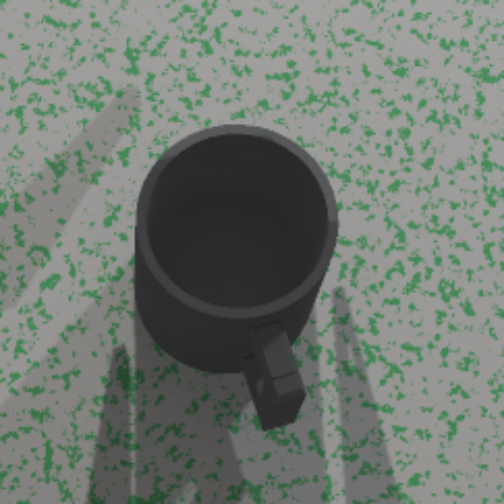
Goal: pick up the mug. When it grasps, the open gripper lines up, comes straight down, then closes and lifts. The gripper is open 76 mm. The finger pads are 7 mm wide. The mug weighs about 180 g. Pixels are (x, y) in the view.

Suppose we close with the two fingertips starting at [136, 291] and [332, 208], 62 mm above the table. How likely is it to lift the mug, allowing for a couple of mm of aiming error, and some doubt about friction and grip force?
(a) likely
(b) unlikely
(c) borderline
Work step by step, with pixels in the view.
Way in: clear.
The fingers overlap it by 21 mm from their tips.
Width at the pads: 68 mm
Once gripped, the pads press on it head-on.
Weight: about 180 g
Center of mass: [234, 275], 3 mm horizontally from the middle of where it's gripped
The pads can hold that.
Answer: a
